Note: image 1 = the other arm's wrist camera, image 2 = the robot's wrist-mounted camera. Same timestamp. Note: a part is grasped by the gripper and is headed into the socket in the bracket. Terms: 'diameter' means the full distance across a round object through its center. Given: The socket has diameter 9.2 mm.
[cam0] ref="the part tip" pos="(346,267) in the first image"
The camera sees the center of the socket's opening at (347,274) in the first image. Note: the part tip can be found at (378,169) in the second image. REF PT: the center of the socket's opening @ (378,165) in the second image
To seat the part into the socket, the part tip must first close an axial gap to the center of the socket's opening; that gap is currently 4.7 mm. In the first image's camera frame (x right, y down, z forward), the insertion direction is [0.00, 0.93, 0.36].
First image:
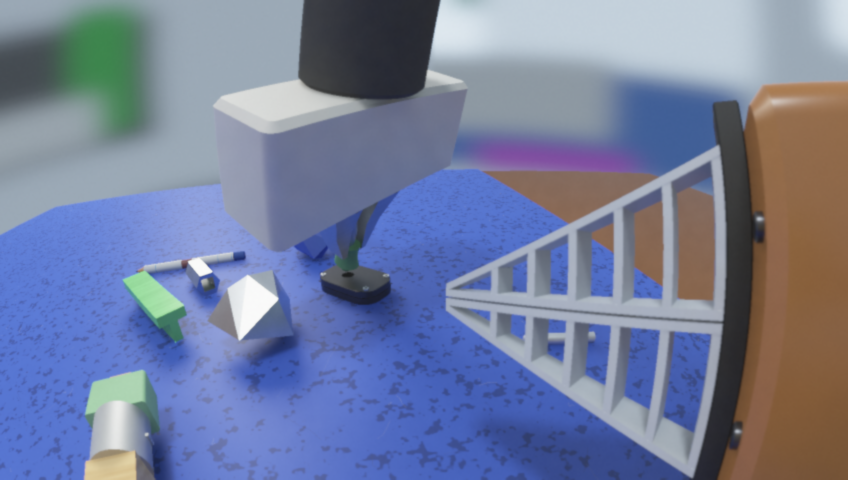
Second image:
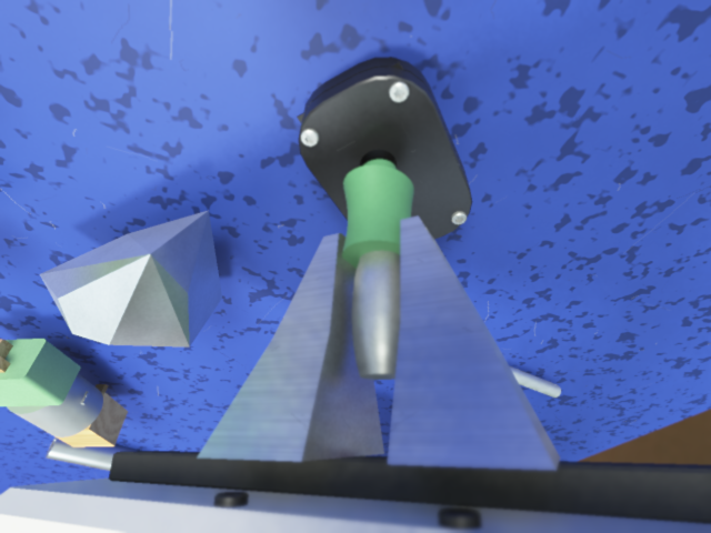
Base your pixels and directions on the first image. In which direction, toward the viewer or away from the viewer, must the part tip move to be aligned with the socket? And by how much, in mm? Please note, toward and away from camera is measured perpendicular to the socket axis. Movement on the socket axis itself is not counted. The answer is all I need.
2 mm toward
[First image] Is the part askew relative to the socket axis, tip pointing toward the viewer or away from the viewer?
away
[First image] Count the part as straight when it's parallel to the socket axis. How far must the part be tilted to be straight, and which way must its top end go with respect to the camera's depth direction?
18 degrees, top end away from the camera
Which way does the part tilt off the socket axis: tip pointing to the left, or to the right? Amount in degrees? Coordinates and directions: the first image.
6° left
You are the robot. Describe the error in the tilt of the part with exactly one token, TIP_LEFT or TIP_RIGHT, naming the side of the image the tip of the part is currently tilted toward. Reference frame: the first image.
TIP_LEFT
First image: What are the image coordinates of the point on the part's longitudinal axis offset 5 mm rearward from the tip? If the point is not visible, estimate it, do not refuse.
(346,262)
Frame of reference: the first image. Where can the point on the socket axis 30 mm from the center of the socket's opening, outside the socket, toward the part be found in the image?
(344,235)
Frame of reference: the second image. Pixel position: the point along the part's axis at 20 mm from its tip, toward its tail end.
(380,246)
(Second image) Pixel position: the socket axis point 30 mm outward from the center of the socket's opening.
(381,254)
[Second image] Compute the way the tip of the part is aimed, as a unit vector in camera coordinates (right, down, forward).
[0.00, -0.92, 0.38]
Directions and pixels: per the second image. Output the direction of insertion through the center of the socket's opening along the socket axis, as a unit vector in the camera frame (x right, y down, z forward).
[0.01, -0.75, 0.67]
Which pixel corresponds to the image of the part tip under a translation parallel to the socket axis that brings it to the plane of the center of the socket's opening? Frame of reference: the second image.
(378,158)
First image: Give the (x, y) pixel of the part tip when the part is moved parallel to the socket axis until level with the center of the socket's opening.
(346,273)
